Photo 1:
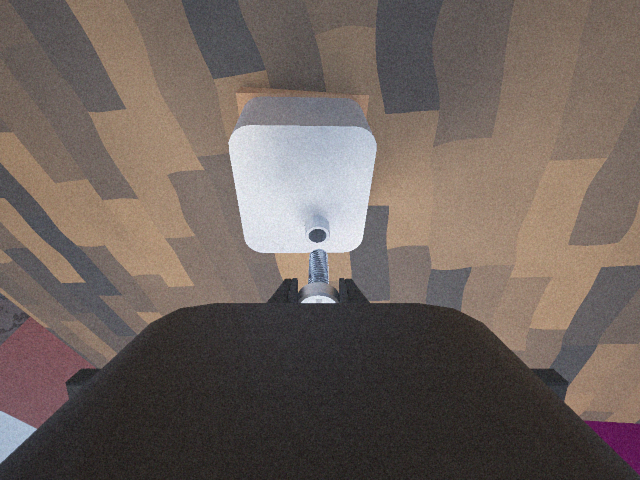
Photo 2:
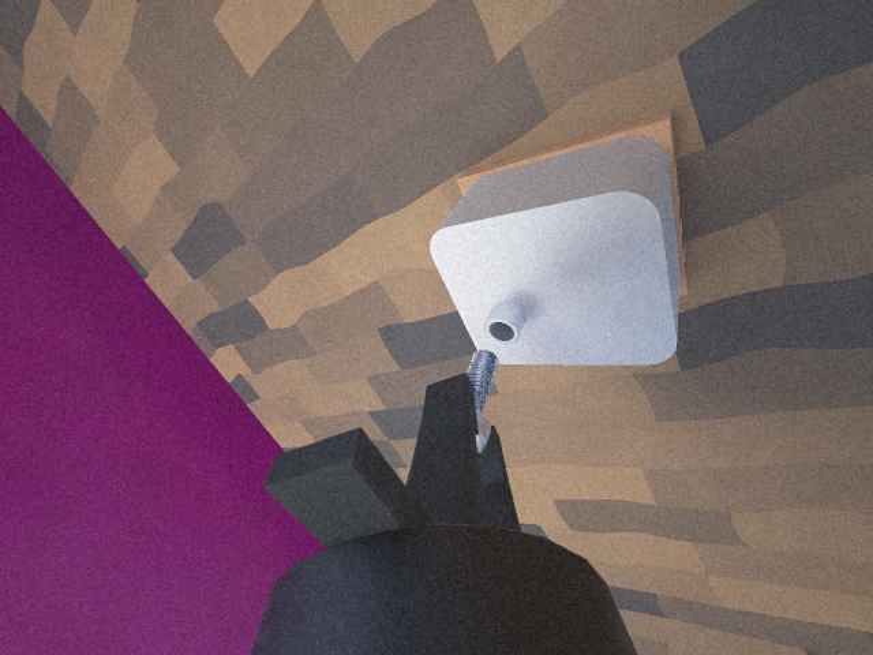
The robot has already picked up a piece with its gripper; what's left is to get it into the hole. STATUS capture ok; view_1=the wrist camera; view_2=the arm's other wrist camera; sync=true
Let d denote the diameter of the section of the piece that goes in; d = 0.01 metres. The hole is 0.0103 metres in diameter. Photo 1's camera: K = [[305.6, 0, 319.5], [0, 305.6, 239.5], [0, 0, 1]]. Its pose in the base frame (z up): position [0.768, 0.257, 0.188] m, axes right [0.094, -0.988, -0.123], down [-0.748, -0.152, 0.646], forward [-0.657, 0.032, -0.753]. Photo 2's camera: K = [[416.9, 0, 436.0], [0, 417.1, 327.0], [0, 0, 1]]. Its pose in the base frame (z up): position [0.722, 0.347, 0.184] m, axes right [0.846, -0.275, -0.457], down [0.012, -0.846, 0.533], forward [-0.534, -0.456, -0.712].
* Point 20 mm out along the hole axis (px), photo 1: [318, 261]
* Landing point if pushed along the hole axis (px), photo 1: [317, 237]
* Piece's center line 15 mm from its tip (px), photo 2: [475, 387]
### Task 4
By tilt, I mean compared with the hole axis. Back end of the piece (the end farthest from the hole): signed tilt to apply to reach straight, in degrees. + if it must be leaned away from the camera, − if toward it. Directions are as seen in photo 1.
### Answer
5°
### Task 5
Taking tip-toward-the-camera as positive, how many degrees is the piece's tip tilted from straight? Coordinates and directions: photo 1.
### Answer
-5 degrees
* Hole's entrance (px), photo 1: [317, 235]
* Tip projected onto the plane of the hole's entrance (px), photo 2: [498, 332]
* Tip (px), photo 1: [318, 255]
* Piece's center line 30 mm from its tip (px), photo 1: [318, 297]
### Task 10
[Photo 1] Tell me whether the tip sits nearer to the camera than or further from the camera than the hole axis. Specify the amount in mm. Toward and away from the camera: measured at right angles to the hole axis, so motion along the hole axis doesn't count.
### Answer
Further, 1.3 mm
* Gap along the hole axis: 14.5 mm
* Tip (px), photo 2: [486, 358]
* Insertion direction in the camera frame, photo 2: [0.40, -0.66, 0.63]
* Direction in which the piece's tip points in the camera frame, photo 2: [0.35, -0.63, 0.70]
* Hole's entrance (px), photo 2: [501, 331]
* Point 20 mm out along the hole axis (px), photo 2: [484, 368]
